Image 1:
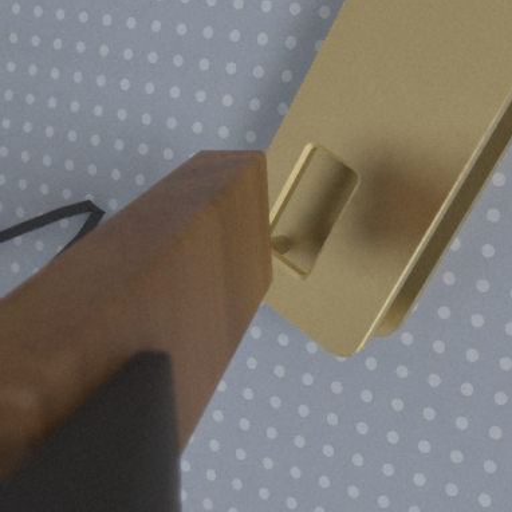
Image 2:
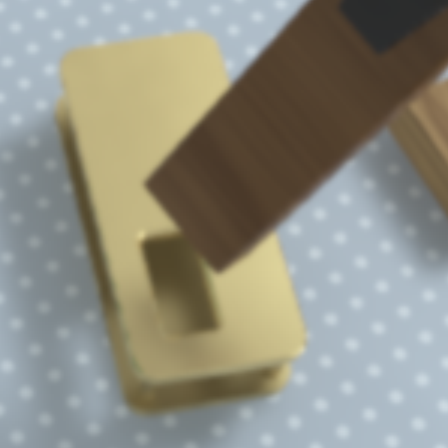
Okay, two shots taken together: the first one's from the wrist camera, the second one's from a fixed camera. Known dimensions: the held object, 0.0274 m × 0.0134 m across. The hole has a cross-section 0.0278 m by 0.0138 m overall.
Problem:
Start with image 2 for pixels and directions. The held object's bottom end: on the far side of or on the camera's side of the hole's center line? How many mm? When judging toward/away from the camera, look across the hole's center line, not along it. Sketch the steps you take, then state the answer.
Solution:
Image 2: leading end at [194, 220], hole at [179, 280]
Image 1: leading end at [235, 218], hole at [306, 211]
Let g be the gap along the axis, d the offset away from image 2's camera, and s the offset to the right in image 2
s ≈ -0.5 mm
In image 2 it looks 14.1 mm out along the axis: 0.47 g + 0.88 d = 14.1
In image 1 it looks 13.6 mm out along the axis: 0.49 g - 0.81 d - 0.32 s = 13.6
Solving: g = 28.6 mm, d = 0.7 mm
So: Far side, 0.7 mm
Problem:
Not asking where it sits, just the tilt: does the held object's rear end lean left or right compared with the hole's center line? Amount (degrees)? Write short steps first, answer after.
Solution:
Leading end at [194, 220]
50 mm back along its center line: [320, 92]
If it were straight, that would be at [229, 98]
The difference has a component of 87.2 px right
At about 5.04 px/mm, that's 87.2 / 5.04 = 17.3 mm
Its rear end leans asin(17.3 / 50) = 20° that way, so its leading end points left
So: Right, 20 deg
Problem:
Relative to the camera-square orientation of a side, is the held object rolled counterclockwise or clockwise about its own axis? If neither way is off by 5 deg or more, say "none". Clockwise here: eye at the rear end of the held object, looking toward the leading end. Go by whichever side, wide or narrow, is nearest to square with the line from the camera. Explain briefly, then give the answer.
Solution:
Across its leading end, its midline runs from [159, 177] to [230, 263]
Square to the camera, that would run from [154, 181] to [235, 259]
So it's rolled about 10° clockwise
So: Clockwise
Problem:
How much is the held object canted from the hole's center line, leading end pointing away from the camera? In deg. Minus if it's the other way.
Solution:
-12
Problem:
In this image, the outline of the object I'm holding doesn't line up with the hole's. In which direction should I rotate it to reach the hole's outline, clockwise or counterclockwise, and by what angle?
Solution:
Clockwise, 30°.
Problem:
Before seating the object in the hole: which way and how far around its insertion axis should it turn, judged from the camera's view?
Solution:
clockwise 30°
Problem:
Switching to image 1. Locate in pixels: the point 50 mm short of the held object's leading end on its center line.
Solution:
[150, 323]
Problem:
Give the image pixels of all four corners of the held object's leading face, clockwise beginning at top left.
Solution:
[201, 153], [262, 153], [269, 280], [210, 280]
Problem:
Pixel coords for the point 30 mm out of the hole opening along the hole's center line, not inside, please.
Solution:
[230, 223]
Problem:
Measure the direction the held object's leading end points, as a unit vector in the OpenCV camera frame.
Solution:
[0.01, -0.25, 0.97]
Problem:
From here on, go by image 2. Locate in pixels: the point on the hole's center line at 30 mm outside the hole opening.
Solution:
[196, 220]
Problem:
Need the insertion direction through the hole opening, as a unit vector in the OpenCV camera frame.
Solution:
[-0.01, 0.45, 0.89]
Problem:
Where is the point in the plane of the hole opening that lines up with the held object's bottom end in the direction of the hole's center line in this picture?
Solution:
[178, 277]
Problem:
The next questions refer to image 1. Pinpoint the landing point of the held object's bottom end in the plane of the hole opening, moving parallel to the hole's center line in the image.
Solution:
[308, 208]
